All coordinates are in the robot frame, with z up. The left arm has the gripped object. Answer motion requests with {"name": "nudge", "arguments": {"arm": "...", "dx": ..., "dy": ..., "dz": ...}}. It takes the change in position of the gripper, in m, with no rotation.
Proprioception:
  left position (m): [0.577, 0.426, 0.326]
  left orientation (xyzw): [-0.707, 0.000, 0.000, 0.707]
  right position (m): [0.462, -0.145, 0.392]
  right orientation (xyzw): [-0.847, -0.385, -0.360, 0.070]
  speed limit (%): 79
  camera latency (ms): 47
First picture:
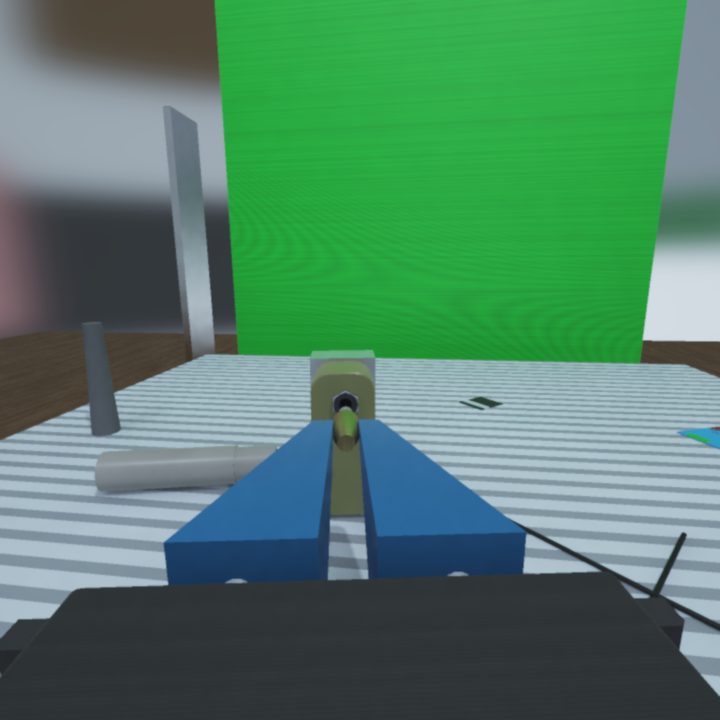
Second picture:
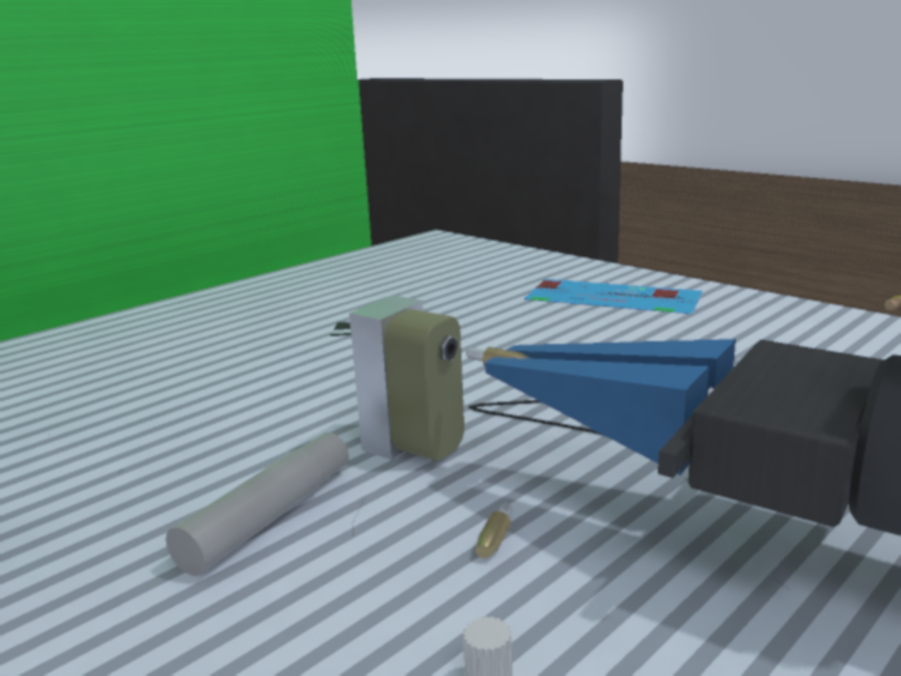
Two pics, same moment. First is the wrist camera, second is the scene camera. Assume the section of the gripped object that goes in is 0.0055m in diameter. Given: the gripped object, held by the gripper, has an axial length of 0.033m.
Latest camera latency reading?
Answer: 47 ms
